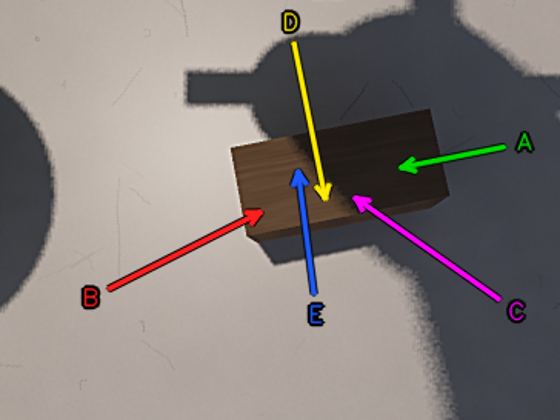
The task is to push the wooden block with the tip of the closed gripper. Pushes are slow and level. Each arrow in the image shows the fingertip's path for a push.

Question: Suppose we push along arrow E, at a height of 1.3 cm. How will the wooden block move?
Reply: It slides, and turns clockwise by about 25° (seen from above).

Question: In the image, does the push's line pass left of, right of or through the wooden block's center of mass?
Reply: Left of it

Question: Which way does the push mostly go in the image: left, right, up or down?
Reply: up

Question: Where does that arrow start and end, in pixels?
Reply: From [313, 293] to [298, 172]
